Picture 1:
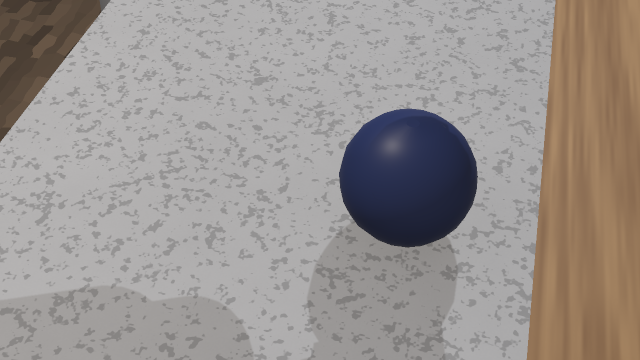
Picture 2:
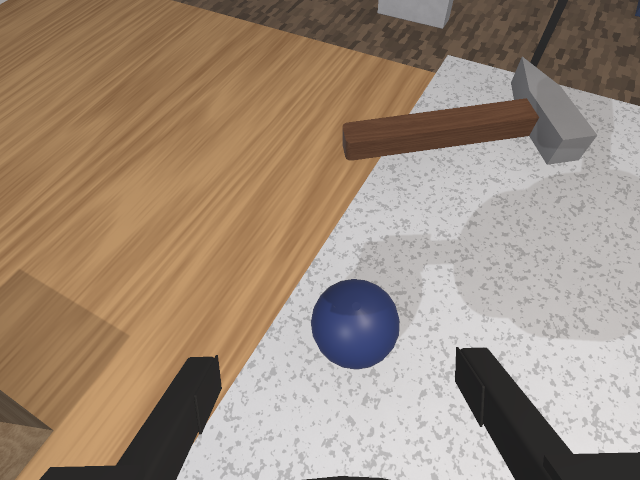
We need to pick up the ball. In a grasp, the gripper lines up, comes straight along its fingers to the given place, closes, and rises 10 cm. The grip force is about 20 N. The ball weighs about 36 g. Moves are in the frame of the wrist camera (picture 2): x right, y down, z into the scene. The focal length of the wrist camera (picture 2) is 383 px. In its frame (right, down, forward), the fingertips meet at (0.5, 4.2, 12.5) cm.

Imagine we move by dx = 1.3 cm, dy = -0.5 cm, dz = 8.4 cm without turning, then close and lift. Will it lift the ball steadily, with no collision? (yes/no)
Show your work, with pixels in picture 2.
Open fingertips: (284, 309) and (424, 304)
Their height above the table: 3.2 cm
Way in: clear.
The fingers overlap it by 2.3 cm from their tips.
Width at the pads: 4.7 cm
Once gripped, the pads press on it about 15° from head-on.
Weight: about 36 g
Center of mass: (354, 323)
The pads can hold that.
Answer: yes

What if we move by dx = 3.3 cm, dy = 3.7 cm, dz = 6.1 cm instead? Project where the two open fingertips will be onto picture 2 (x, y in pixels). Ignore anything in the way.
(319, 405) and (478, 400)

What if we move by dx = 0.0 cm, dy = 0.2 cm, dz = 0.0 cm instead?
(218, 379) and (454, 371)

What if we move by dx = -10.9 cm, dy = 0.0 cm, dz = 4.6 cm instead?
(3, 336) and (172, 330)

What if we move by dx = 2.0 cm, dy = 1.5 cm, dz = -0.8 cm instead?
(277, 430) and (530, 423)
